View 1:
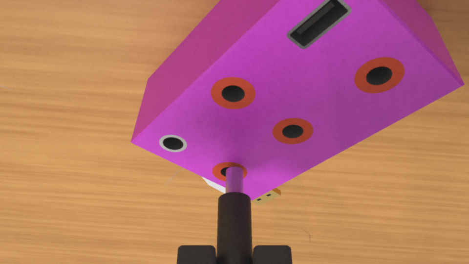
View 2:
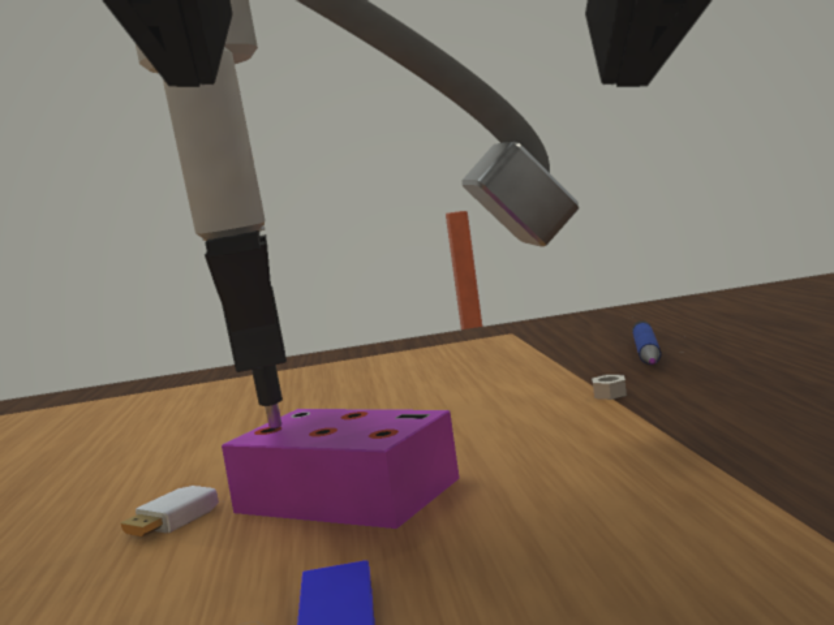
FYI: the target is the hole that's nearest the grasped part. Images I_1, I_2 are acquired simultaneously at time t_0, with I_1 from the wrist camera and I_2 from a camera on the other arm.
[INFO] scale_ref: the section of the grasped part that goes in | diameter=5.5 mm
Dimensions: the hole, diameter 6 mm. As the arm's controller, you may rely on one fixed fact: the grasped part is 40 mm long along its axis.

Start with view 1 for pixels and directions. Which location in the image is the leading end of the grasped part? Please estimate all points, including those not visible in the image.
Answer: (234, 169)
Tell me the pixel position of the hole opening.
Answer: (229, 172)
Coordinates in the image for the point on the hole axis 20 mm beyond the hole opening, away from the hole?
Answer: (226, 228)
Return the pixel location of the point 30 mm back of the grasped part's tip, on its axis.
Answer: (234, 262)
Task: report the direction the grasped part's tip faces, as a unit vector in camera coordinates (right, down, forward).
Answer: [0.00, -0.78, 0.62]
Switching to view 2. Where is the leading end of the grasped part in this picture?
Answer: (275, 427)
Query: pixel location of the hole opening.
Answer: (267, 430)
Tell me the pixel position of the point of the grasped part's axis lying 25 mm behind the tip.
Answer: (264, 368)
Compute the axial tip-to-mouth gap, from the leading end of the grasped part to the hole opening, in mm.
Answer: 1.1 mm
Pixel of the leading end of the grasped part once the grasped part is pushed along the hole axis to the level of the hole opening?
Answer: (276, 430)
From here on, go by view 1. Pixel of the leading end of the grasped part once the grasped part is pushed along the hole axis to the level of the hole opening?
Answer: (234, 166)
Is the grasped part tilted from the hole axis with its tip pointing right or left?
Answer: Left
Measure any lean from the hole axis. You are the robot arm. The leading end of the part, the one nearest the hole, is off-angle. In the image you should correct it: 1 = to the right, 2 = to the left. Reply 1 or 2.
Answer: 1
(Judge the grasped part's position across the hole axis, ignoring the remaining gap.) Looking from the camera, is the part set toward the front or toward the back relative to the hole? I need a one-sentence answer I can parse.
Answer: It is set toward the front.
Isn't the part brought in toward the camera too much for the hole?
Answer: Yes
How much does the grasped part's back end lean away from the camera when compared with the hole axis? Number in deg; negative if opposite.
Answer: 1.6
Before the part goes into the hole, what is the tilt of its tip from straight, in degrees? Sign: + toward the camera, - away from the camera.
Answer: +1.6°
